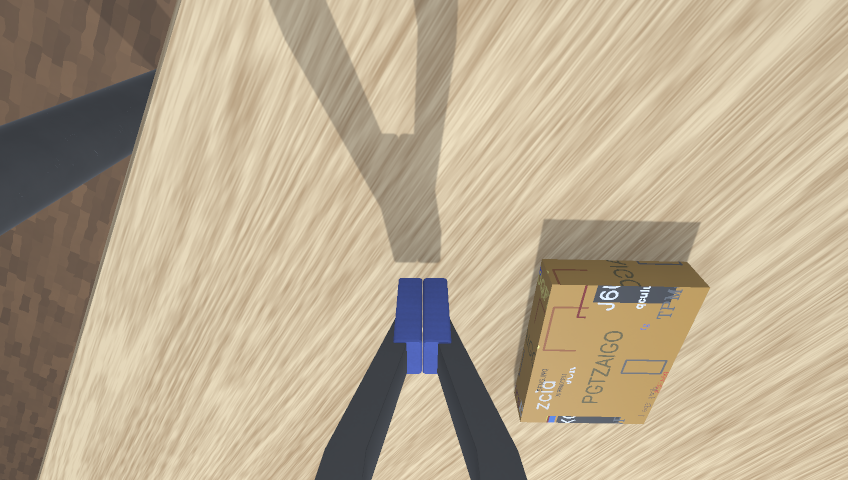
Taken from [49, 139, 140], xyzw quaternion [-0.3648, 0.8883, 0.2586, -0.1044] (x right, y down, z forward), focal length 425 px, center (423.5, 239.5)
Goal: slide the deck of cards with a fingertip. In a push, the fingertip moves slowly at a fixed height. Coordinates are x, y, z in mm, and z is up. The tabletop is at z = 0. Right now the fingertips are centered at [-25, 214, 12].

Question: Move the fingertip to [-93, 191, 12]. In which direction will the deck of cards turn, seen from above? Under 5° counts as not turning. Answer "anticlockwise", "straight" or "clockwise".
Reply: straight
